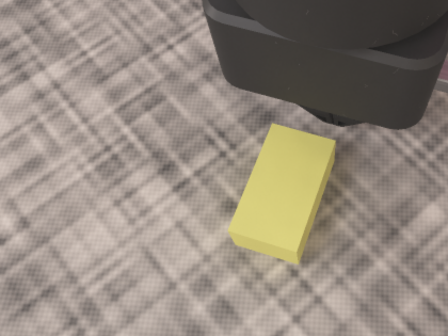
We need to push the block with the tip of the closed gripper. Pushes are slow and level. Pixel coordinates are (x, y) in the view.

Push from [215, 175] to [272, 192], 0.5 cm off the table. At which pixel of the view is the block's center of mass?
[285, 193]

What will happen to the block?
It slides along with almost no turn.
